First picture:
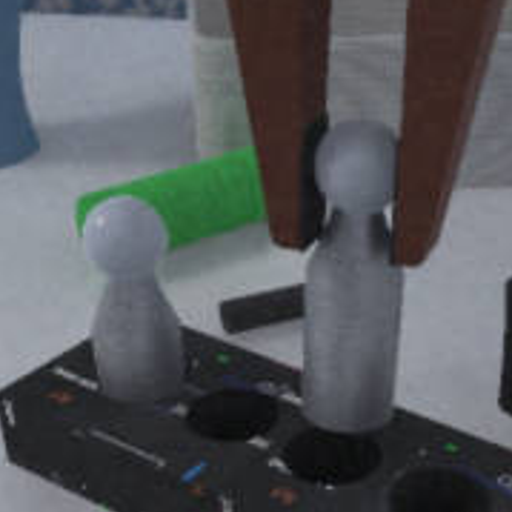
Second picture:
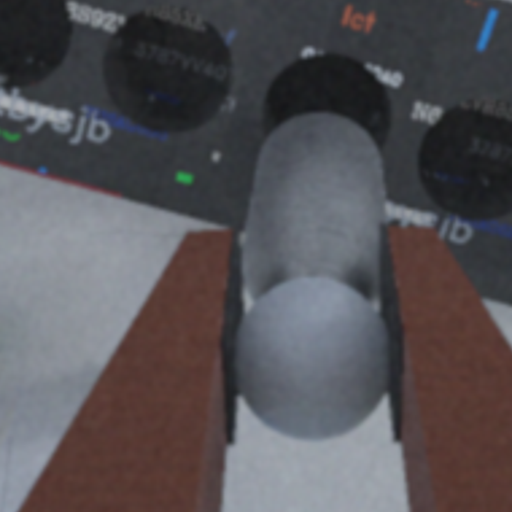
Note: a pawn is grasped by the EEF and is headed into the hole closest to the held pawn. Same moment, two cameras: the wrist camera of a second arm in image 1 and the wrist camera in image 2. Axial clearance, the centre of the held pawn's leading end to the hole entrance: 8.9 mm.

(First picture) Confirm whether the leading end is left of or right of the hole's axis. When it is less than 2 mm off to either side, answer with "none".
Right
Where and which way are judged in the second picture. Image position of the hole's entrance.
(326, 116)
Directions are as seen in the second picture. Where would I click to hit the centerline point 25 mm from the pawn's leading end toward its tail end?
(317, 230)
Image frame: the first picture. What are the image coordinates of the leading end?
(347, 409)
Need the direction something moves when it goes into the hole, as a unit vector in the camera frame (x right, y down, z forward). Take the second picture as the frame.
[0.01, -0.29, 0.96]
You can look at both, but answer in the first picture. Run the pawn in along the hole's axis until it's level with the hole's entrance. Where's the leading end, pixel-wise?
(347, 438)
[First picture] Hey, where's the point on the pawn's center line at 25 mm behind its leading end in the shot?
(352, 319)
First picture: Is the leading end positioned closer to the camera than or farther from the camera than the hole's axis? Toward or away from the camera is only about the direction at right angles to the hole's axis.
Farther
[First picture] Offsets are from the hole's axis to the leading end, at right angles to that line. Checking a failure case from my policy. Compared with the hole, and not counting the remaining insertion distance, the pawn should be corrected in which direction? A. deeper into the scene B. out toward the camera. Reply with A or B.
B
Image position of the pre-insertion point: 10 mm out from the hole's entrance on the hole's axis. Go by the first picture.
(331, 422)
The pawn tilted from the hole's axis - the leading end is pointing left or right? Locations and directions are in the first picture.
Left
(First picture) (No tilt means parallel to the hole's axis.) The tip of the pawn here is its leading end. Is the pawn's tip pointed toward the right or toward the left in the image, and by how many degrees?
Toward the left, 2.8°
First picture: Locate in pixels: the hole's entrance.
(331, 455)
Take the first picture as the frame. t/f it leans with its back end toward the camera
false
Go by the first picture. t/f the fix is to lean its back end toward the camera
true
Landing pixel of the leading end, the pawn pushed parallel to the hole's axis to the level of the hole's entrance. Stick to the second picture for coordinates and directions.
(318, 155)
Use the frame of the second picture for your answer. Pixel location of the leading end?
(319, 170)
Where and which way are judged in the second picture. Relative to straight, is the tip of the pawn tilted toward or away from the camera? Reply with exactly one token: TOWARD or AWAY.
TOWARD
